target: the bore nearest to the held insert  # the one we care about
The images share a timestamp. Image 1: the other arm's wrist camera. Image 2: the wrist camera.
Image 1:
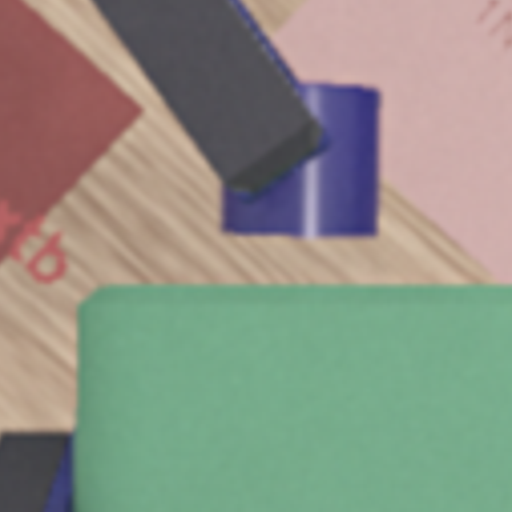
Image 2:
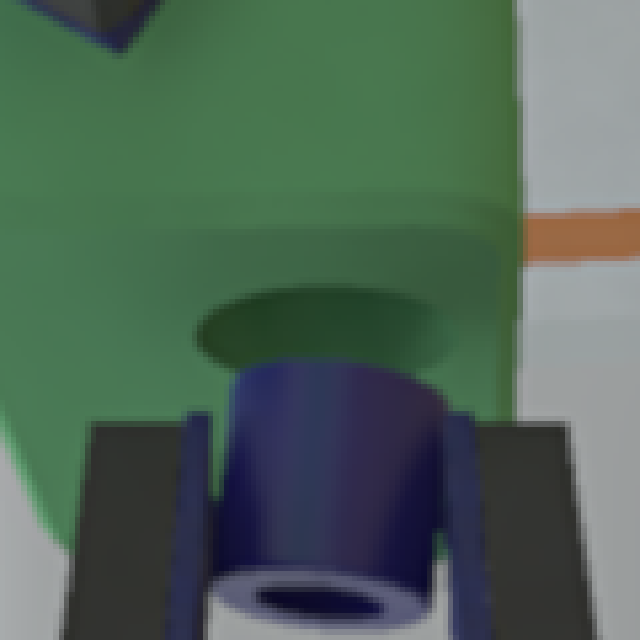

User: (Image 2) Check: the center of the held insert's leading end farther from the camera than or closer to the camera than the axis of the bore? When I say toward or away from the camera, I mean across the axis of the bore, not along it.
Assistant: Closer
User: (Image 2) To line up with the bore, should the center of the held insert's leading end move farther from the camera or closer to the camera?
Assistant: Farther
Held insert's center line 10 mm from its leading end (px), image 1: [301, 129]
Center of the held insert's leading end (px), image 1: [299, 234]
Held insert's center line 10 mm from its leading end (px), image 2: [326, 541]
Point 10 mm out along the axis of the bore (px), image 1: [337, 191]
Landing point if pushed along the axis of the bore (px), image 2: [341, 318]
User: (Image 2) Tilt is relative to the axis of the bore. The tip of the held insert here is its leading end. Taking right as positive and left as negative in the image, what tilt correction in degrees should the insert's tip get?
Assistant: -5.7°
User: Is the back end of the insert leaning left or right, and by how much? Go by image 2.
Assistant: Left, 5.7°
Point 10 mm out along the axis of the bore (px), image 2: [326, 474]
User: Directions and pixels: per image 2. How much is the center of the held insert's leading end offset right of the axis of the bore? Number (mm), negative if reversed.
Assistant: 1.0
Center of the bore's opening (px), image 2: [327, 338]
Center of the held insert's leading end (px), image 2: [341, 399]
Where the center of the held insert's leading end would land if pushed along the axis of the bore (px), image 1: [299, 297]
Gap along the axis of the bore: 6.0 mm
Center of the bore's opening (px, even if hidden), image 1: [337, 297]
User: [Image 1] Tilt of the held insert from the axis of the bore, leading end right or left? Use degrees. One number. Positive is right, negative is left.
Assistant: -0.8
